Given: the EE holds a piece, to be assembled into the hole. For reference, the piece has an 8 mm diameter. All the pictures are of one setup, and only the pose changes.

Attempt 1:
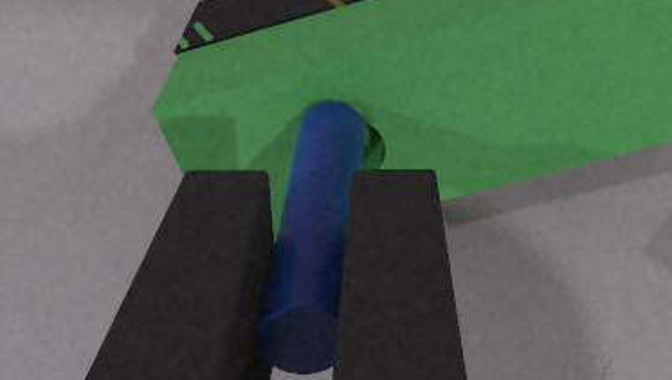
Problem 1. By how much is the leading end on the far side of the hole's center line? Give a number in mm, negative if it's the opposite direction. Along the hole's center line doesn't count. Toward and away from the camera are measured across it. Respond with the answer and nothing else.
-4
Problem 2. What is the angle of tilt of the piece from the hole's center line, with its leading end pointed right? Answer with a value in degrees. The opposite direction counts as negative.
0.0
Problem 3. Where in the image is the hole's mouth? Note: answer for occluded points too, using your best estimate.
[347, 150]
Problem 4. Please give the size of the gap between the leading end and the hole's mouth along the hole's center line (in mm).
2 mm

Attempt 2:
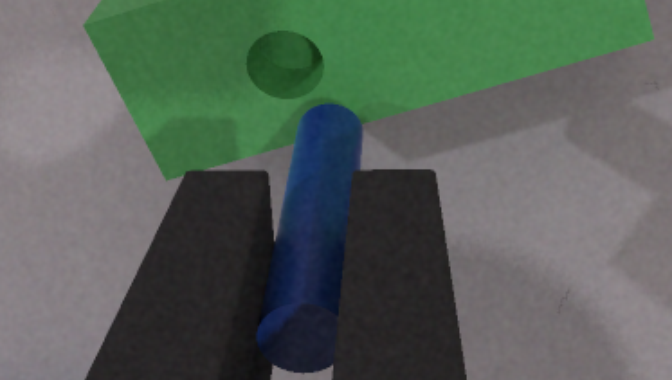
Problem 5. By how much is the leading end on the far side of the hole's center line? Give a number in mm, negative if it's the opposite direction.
6
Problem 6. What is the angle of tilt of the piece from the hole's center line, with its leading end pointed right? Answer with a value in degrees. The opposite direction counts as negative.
-0.2
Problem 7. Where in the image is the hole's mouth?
[285, 65]
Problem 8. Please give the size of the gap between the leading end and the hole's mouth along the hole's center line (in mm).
4 mm

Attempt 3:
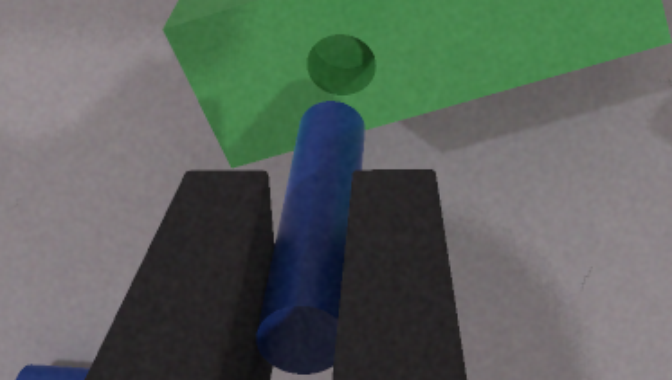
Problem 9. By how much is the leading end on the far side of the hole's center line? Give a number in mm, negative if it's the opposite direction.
0
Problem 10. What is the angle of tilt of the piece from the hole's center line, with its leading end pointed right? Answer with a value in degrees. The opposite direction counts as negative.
0.0
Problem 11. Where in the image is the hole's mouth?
[341, 65]
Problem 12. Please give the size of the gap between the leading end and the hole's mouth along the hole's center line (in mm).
17 mm

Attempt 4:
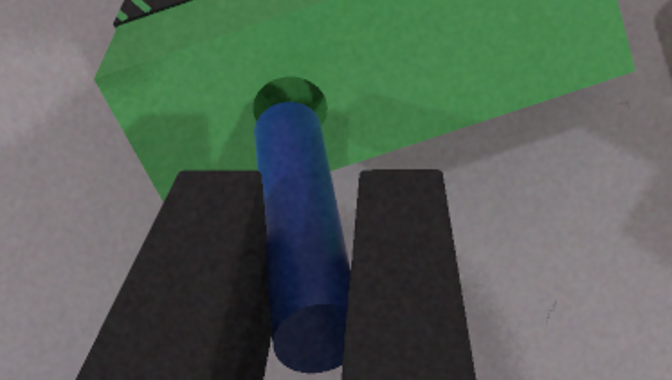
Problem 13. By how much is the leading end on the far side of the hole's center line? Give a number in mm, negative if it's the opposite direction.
-1
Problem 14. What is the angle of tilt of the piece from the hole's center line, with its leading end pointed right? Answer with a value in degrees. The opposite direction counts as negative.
-6.4
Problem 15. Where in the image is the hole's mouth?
[290, 108]
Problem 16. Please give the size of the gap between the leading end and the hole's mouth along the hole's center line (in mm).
7 mm
